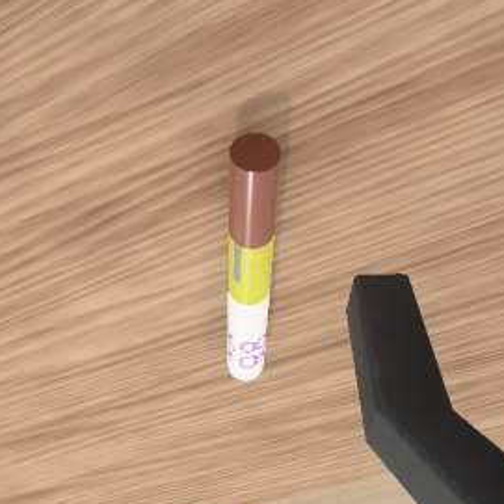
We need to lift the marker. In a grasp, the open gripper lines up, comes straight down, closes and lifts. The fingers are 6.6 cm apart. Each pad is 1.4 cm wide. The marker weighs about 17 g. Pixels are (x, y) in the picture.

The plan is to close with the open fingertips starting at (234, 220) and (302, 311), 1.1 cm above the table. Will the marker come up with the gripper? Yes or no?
No
